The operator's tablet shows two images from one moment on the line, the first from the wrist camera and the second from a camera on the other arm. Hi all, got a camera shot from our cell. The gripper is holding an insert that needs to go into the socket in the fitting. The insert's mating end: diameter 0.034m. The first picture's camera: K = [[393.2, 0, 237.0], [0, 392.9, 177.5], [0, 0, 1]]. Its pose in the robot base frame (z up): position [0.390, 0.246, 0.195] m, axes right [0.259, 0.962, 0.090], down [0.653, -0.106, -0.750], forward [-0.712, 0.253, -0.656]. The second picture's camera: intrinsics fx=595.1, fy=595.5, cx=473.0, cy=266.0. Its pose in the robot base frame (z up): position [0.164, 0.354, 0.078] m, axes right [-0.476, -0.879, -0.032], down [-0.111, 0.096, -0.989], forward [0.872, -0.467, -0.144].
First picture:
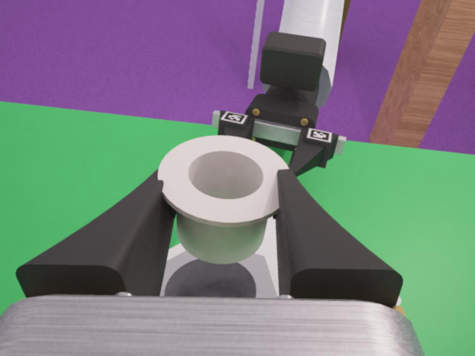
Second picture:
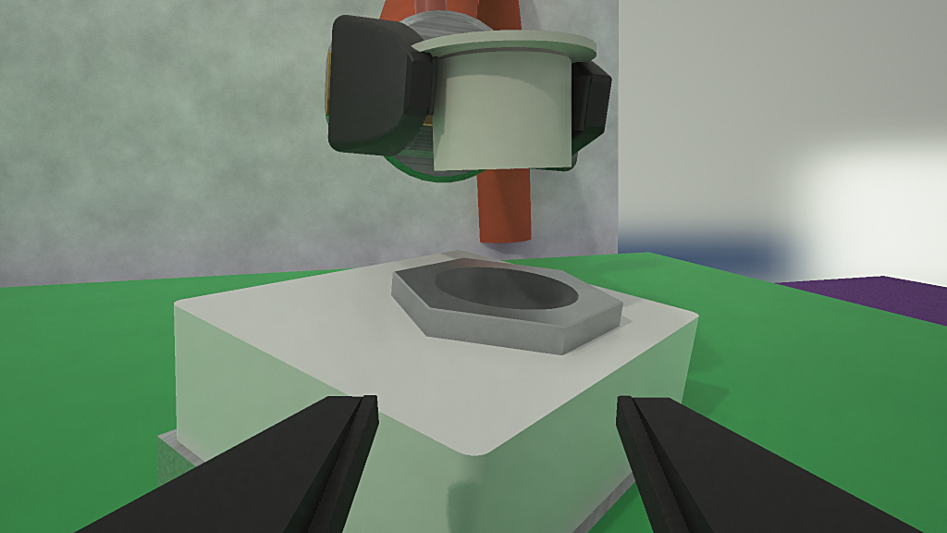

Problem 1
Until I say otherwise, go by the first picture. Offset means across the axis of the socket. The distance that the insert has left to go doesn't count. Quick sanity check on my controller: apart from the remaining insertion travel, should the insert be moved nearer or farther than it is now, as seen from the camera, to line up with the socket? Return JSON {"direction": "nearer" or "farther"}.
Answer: {"direction": "nearer"}

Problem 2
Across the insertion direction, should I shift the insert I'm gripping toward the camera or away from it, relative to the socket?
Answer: I should shift it toward the camera.

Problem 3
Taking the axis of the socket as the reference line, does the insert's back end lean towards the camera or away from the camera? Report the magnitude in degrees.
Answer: Towards, 7 degrees

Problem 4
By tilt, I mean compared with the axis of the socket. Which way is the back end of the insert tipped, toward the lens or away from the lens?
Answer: Toward the lens

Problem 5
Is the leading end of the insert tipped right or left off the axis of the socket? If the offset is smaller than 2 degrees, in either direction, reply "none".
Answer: Left

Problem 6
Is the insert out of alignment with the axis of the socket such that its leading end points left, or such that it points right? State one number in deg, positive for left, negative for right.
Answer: 5
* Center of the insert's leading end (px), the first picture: (220, 228)
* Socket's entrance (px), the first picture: (210, 289)
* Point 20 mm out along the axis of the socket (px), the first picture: (207, 256)
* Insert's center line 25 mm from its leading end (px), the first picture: (225, 179)
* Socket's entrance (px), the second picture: (505, 286)
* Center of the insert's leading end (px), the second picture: (502, 168)
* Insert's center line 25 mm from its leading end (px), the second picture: (500, 64)
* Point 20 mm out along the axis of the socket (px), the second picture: (514, 212)
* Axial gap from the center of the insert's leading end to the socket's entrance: 31.3 mm
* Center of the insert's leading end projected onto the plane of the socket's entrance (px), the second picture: (489, 289)
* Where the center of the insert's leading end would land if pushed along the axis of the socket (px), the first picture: (223, 283)
